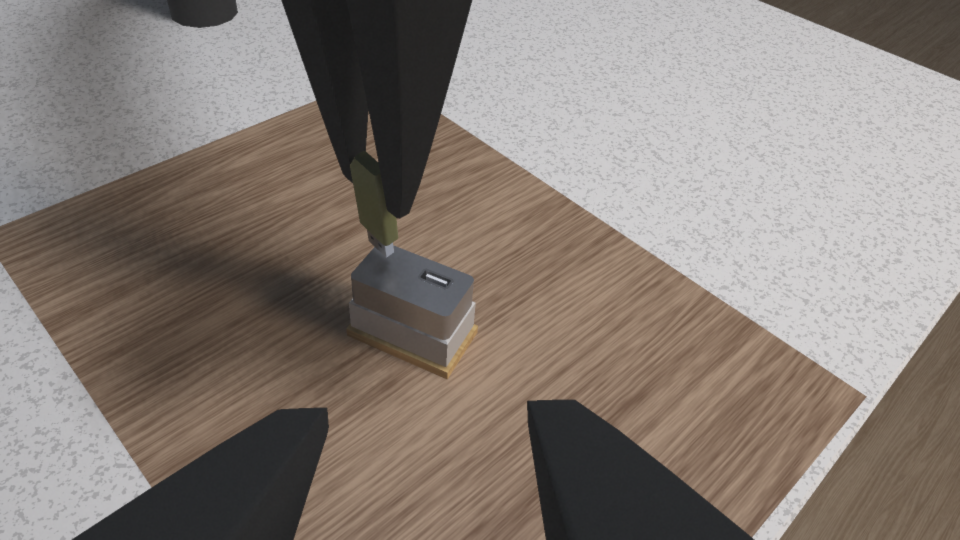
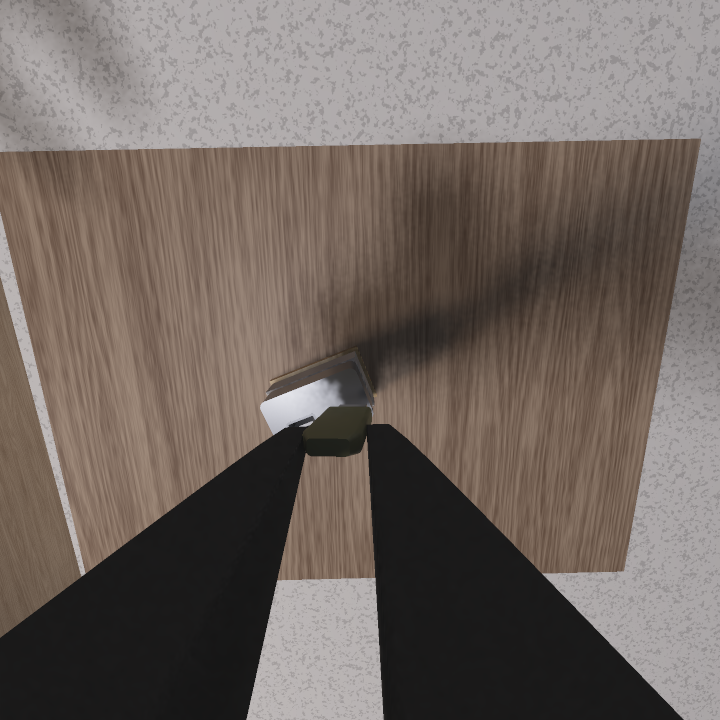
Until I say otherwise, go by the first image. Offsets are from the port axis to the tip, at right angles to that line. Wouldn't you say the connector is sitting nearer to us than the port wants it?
No

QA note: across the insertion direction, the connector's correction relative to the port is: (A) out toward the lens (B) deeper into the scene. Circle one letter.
A

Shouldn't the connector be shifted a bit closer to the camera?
Yes

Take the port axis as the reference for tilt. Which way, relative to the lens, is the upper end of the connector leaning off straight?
Toward the lens

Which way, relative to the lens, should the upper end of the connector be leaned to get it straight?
Away from the lens

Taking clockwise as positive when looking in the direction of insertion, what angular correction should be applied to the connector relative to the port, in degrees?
-20°

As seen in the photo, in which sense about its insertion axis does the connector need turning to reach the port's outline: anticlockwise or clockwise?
anticlockwise

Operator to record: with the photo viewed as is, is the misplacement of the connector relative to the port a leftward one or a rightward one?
Leftward

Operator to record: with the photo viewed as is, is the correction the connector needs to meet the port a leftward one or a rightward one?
Rightward

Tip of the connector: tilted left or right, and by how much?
Right by 3°
